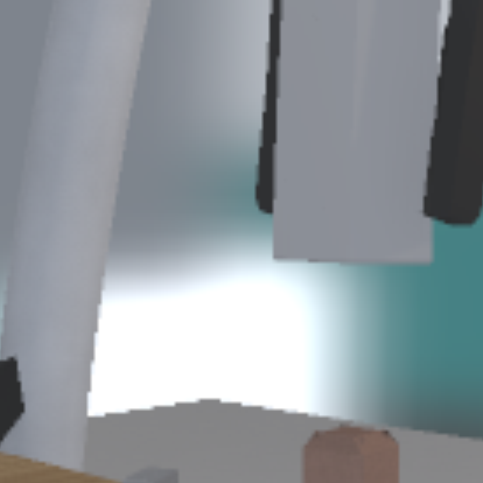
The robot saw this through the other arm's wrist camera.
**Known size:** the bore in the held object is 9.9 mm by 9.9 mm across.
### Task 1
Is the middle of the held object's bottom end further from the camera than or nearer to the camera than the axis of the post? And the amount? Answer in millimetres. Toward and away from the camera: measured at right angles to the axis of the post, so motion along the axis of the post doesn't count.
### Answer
Hard to tell from this view: somewhere between 9.0 mm nearer and 2.0 mm further. A closer look or another angle would help.
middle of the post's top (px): x=351, y=431
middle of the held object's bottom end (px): x=354, y=259
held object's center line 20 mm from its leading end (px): x=359, y=104
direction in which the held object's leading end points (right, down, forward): [-0.03, 1.00, 0.05]
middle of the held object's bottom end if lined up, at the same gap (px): x=354, y=259
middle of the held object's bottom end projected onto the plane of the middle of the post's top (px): x=351, y=431
